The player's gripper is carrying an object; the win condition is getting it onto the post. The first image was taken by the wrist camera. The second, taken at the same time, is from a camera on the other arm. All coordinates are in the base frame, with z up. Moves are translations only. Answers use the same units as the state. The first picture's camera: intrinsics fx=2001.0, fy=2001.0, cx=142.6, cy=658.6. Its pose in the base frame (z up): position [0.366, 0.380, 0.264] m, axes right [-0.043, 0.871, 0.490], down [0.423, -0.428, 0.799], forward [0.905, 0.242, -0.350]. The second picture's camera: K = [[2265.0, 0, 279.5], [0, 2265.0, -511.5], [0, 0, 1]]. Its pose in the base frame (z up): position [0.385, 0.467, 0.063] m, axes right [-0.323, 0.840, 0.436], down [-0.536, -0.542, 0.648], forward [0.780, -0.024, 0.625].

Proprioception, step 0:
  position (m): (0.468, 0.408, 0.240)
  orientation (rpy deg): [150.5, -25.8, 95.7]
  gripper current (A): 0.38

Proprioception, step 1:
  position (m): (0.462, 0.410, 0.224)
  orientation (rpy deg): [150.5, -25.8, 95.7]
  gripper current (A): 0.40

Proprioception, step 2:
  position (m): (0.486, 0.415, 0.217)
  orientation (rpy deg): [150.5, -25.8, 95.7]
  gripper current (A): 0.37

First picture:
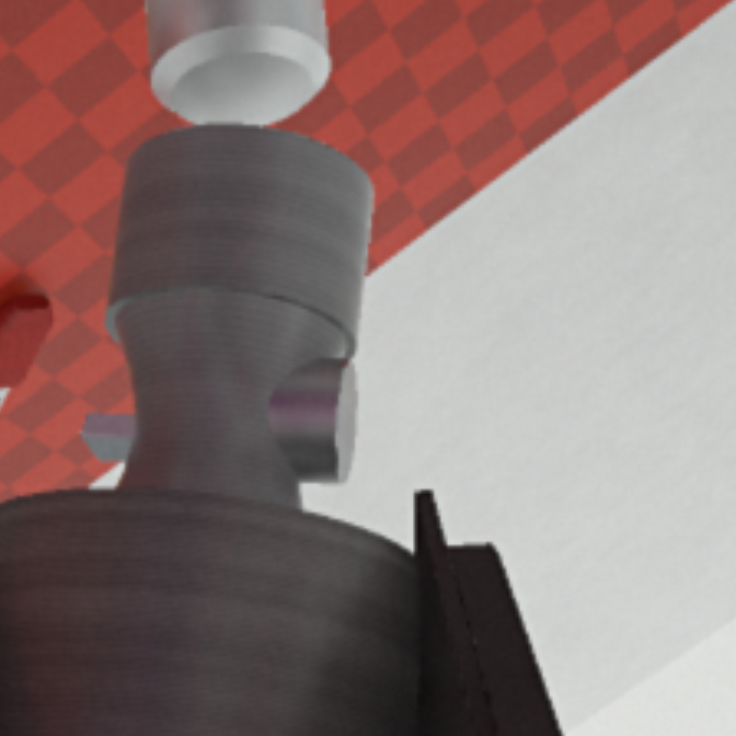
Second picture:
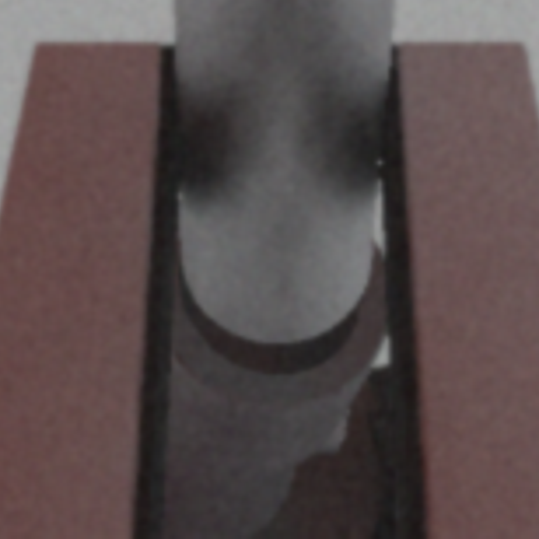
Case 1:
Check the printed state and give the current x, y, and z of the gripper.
(0.486, 0.415, 0.217)
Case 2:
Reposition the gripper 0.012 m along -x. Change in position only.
(-0.012, 0.000, 0.000)
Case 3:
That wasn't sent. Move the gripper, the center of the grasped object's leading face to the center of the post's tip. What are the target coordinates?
(0.484, 0.417, 0.212)
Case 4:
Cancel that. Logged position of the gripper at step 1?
(0.462, 0.410, 0.224)
